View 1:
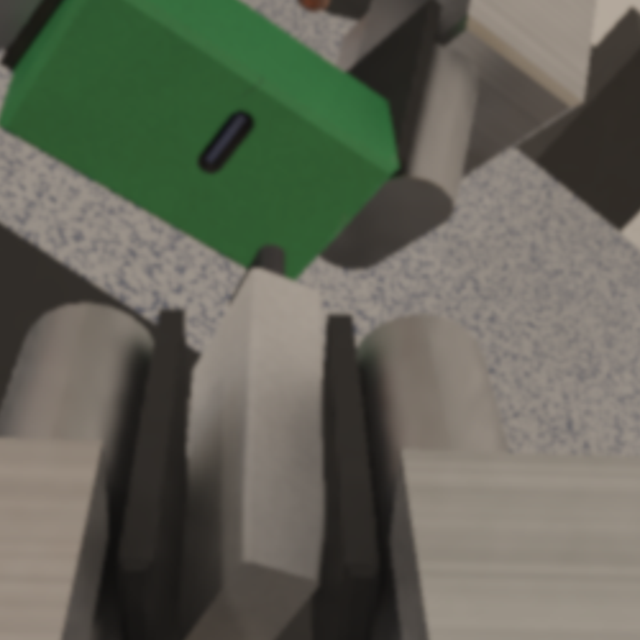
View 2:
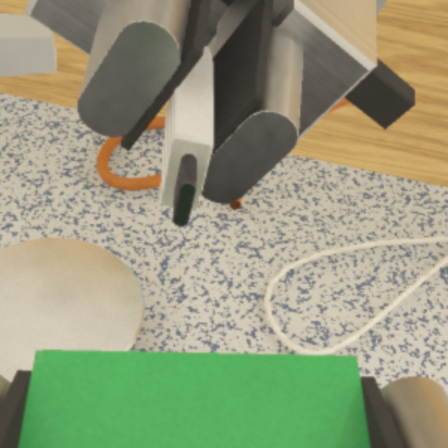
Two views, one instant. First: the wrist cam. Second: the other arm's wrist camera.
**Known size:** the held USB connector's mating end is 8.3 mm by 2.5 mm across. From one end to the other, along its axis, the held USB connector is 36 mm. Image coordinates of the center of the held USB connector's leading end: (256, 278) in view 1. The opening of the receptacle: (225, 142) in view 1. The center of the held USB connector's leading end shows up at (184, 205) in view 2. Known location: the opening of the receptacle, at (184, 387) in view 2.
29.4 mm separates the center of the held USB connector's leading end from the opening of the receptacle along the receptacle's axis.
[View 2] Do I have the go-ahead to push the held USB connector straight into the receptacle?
No. Tilt the held USB connector's back end 2.1° toward the camera, pivoting on its tip. Roll it 11.0° clockwise, as seen from its back end. Move the held USB connector 0.8 mm right and 4.9 mm away from the camera. Then guide it straight in.
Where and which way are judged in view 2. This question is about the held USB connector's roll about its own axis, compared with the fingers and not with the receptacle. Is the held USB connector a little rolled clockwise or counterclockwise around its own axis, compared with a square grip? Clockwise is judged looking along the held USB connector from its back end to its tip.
Clockwise
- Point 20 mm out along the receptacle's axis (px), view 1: (221, 249)
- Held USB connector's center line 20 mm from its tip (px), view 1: (251, 442)
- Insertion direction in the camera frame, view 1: [-0.02, -0.68, 0.73]
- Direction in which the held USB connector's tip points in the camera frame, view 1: [0.00, -0.70, 0.71]
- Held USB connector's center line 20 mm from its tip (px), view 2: (187, 127)
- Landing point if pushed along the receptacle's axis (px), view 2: (178, 364)
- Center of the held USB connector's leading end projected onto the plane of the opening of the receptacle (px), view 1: (256, 112)
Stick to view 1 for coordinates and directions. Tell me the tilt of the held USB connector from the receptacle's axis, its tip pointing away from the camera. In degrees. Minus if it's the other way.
-1.7
